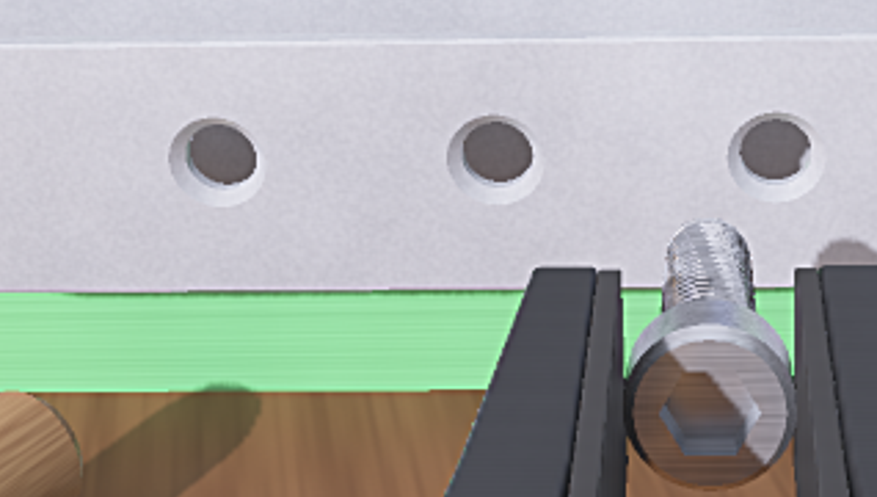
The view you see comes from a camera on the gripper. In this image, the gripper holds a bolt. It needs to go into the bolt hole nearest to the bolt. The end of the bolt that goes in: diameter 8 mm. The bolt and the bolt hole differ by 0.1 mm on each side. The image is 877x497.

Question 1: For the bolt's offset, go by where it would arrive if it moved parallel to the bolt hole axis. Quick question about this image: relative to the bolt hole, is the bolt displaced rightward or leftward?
It's displaced leftward.
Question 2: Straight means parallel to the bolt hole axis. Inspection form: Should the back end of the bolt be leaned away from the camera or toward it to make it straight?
The back end should be leaned 9.1° away from the camera.
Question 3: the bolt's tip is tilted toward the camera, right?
no
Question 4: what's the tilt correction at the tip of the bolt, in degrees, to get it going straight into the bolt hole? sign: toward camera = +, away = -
+9.1°
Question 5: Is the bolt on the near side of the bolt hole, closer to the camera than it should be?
Yes
